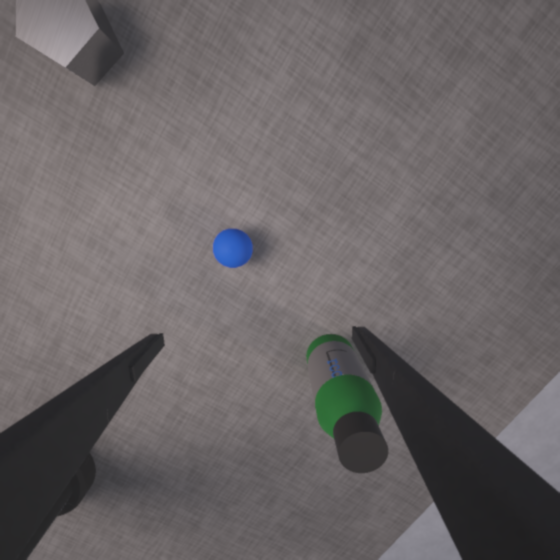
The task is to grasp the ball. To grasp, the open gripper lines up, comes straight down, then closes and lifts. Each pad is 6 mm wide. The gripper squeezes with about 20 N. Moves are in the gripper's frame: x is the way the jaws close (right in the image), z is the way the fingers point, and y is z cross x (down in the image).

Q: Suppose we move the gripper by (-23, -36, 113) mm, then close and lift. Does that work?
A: No

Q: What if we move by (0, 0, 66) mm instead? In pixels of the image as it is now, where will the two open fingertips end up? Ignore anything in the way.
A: (203, 292) and (326, 288)

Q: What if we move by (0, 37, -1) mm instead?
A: (174, 418) and (350, 412)

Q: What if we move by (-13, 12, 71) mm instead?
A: (187, 308) and (304, 304)

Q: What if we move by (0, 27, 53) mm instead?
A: (203, 340) and (329, 336)
